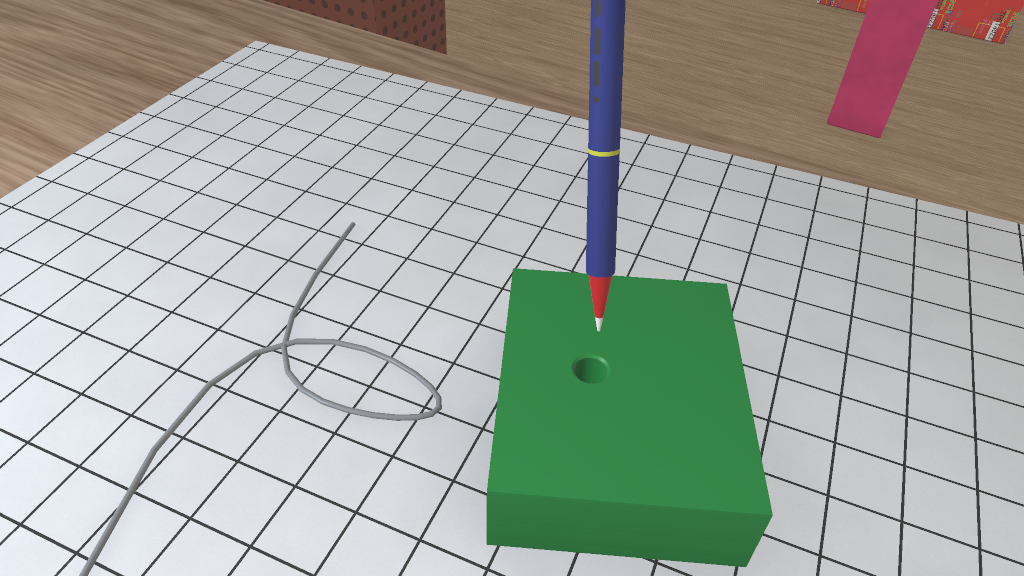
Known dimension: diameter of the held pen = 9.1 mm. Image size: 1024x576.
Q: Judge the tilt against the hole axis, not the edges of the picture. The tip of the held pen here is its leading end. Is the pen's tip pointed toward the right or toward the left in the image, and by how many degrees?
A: Toward the right, 6°
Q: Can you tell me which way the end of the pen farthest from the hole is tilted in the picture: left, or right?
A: Left
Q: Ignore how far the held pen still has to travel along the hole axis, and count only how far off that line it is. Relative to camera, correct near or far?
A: Near
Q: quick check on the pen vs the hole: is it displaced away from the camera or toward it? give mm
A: away from the camera, 0.8 mm
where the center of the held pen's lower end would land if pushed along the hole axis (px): [593, 367]
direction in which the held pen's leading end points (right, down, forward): [0.03, 0.89, 0.45]
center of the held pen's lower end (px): [598, 330]
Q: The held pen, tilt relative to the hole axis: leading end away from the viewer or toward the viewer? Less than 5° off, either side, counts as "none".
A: toward
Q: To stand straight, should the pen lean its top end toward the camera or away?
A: toward
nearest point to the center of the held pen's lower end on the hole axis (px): [596, 332]
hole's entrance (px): [591, 368]
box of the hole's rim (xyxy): [574, 356, 607, 382]
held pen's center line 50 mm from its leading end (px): [603, 183]
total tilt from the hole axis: 17°
